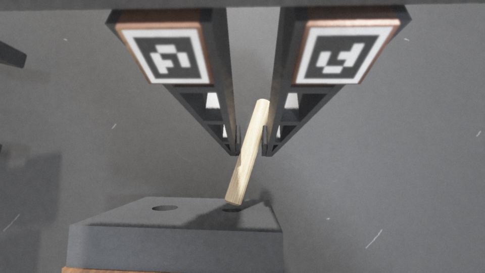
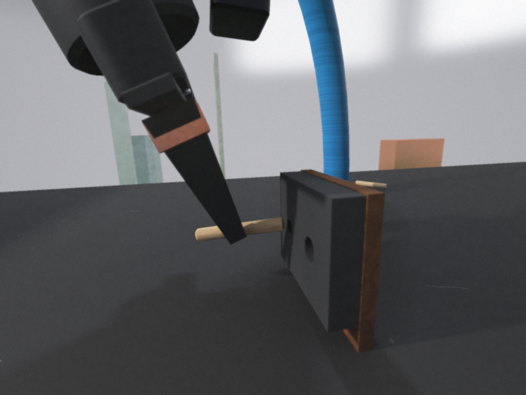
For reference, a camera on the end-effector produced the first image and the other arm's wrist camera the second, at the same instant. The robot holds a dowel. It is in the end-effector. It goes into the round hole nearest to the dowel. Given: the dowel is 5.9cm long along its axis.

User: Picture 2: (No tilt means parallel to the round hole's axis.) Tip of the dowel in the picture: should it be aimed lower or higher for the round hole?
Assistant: lower

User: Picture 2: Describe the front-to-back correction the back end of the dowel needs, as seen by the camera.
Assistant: Leaning toward the camera

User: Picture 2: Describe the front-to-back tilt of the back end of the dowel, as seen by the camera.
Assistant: Leaning away from the camera

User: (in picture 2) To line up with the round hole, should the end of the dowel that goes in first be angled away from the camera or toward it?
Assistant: away

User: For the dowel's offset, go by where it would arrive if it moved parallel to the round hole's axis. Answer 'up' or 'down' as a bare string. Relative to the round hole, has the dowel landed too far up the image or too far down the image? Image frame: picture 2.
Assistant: up

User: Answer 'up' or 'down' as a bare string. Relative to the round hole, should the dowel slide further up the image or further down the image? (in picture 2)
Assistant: down
